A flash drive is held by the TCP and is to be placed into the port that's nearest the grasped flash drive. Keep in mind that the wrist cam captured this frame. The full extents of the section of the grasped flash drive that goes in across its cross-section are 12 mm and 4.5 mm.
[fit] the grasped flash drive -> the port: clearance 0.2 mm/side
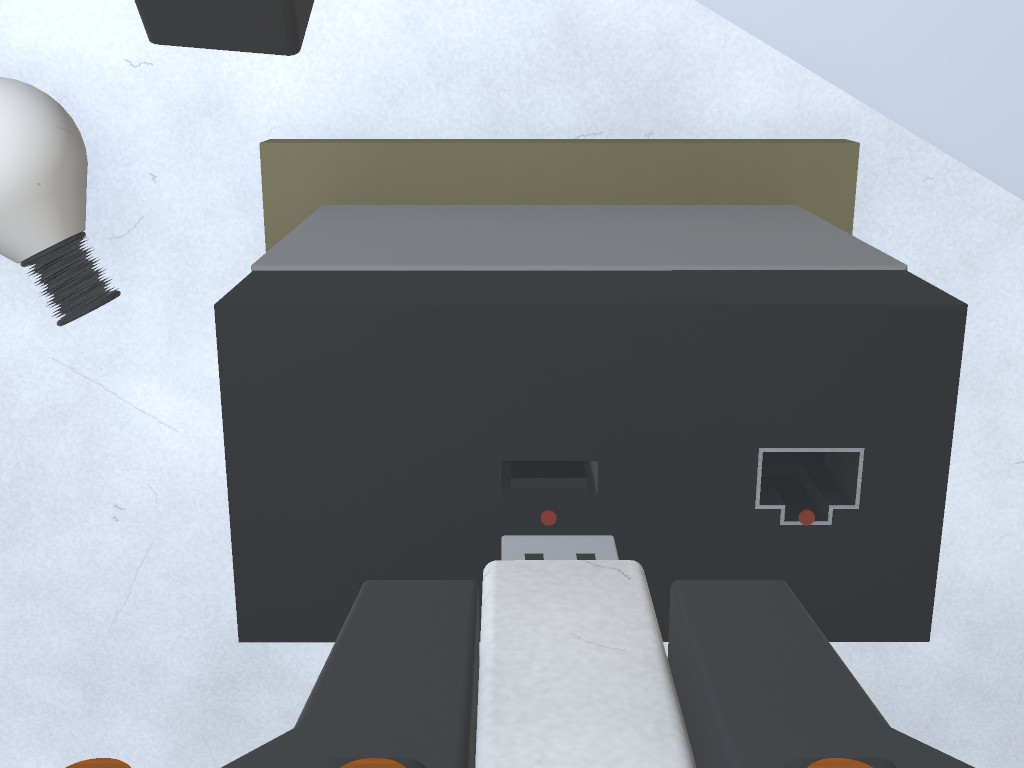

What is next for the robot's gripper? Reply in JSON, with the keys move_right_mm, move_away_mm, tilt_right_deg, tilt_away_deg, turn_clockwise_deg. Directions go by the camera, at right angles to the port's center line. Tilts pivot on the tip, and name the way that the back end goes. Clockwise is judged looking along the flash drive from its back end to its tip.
{"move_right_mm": -0.1, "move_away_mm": 0.1, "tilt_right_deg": 0, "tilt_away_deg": 0, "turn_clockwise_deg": 0}
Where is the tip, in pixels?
(557, 554)
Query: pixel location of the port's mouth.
(549, 478)
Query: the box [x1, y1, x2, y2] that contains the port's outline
[500, 460, 598, 496]
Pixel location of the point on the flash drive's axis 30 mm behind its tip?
(573, 706)
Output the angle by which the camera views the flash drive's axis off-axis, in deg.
25°
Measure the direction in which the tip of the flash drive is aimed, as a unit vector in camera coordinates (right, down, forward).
[0.00, -0.28, 0.96]
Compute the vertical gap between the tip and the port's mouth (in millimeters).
23 mm
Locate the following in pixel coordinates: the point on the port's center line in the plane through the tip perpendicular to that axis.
(556, 554)
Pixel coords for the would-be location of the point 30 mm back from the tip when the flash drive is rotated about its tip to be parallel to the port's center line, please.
(572, 706)
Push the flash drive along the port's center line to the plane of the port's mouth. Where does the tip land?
(549, 478)
